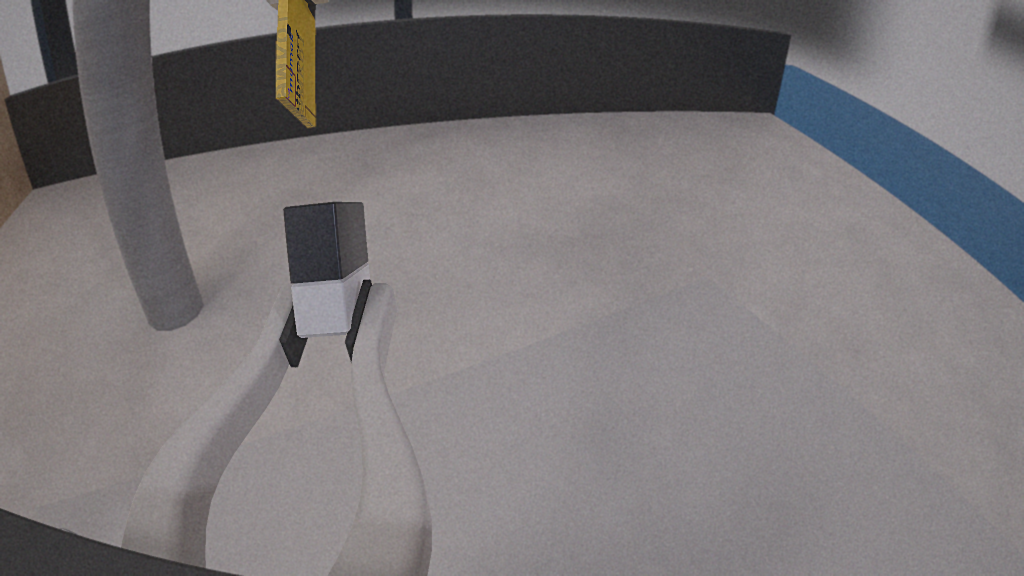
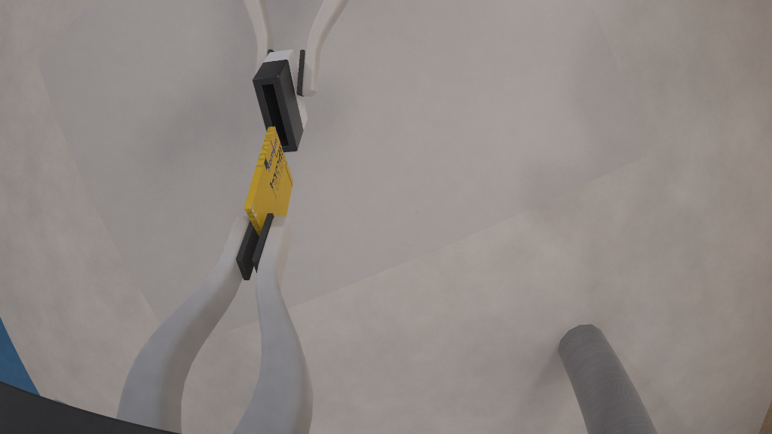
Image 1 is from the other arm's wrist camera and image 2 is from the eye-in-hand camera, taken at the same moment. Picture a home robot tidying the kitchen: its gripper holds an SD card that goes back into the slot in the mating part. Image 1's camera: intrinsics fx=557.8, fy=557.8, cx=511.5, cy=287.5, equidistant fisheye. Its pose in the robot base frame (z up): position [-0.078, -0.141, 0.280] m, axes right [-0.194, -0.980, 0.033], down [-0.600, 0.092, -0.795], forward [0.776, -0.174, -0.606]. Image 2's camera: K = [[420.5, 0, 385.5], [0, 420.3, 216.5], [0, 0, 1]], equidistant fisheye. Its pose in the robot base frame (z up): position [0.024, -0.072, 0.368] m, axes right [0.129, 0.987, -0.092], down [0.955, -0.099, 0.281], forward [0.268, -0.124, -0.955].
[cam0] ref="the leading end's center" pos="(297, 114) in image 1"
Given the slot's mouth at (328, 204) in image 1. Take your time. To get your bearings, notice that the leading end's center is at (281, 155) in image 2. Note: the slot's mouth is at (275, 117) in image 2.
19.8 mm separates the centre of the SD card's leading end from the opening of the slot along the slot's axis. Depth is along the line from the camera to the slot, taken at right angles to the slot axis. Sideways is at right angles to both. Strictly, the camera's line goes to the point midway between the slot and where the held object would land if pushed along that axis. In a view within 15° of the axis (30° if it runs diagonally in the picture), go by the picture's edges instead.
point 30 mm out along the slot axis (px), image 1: (320, 61)
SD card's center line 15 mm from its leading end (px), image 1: (297, 49)
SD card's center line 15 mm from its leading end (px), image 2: (272, 190)
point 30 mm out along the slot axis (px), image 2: (253, 169)
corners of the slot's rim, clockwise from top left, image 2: (261, 85), (272, 84), (288, 146), (278, 147)
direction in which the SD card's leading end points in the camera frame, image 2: [0.01, -0.78, 0.63]
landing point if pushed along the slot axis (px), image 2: (293, 122)
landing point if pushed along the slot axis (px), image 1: (303, 206)
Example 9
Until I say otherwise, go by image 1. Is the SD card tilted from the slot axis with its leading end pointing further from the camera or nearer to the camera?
nearer
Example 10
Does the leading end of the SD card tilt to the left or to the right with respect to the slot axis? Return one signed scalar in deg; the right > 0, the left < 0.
-1
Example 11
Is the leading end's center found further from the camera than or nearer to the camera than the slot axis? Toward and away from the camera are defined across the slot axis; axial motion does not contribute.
further
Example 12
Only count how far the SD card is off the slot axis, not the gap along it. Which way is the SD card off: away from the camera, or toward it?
away
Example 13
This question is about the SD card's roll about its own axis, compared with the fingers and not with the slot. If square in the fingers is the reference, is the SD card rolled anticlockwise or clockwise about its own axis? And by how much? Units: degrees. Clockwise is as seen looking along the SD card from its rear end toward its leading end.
4° anticlockwise
